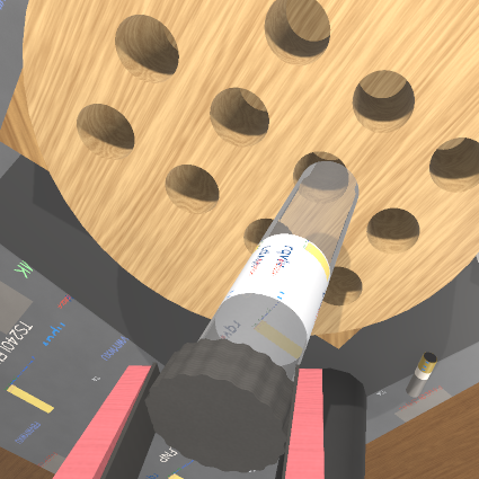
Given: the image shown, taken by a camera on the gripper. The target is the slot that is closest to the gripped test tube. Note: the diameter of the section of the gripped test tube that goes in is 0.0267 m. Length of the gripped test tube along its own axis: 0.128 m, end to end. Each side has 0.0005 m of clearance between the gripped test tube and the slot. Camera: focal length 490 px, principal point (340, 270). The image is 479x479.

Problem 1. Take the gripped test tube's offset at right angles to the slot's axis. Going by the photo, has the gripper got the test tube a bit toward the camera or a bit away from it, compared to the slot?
A bit toward the camera, 8.0 mm.
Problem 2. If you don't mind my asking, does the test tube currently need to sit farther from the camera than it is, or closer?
farther
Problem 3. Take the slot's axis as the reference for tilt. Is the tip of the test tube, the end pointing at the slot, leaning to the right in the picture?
Yes
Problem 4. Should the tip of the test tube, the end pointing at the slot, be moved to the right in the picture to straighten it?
No
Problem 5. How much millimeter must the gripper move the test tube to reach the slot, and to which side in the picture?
4.8 mm to the left
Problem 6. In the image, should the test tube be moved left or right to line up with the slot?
Left
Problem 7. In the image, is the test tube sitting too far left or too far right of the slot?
Right
